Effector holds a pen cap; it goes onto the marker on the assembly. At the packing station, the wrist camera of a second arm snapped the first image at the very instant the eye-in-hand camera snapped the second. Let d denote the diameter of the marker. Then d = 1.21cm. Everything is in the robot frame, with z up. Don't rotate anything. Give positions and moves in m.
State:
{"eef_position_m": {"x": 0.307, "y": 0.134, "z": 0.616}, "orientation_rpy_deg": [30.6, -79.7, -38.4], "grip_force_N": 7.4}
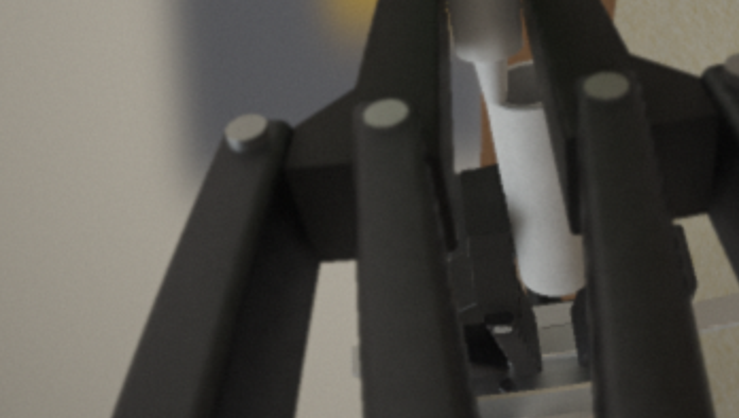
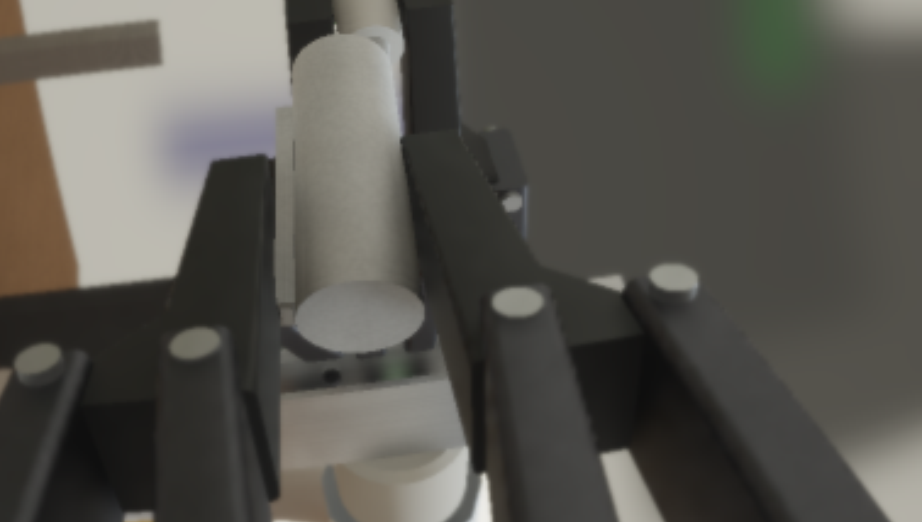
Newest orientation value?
[30.6, -79.7, -38.4]
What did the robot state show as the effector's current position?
{"x": 0.307, "y": 0.134, "z": 0.616}
